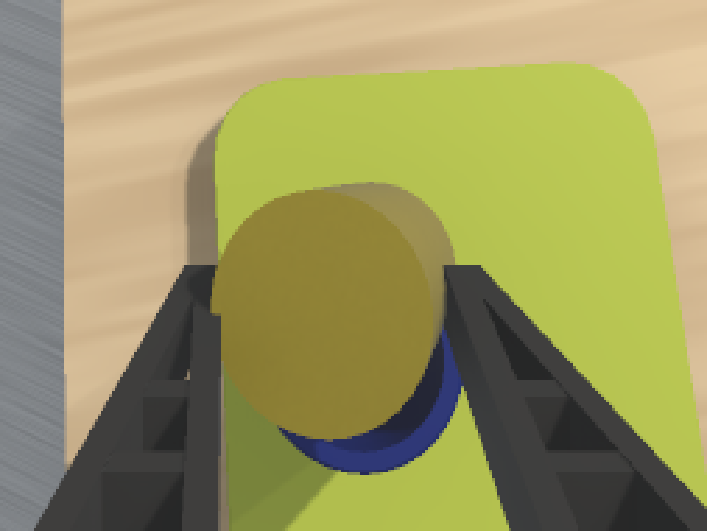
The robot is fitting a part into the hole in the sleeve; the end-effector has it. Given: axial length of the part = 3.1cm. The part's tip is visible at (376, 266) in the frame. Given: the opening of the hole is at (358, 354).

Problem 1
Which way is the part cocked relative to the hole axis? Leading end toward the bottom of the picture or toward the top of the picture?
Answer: up

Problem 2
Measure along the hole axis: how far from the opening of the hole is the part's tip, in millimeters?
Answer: Hard to tell from nearly end-on: roughly 1 to 18 mm. A look from the side would help.
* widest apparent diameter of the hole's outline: 191 px
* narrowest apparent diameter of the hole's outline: 169 px

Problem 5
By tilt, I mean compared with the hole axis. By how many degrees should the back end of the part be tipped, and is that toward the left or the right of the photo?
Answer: 10°, toward the right.

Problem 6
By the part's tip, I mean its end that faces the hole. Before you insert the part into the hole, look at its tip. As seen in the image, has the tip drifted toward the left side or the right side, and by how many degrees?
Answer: The right side, 10 degrees
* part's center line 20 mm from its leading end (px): (342, 293)
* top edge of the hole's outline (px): (355, 261)
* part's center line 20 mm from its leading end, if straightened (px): (378, 283)
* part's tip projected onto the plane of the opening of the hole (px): (376, 261)

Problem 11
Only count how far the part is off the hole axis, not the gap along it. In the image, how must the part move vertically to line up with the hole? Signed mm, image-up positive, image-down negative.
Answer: -10 mm
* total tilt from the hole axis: 10°
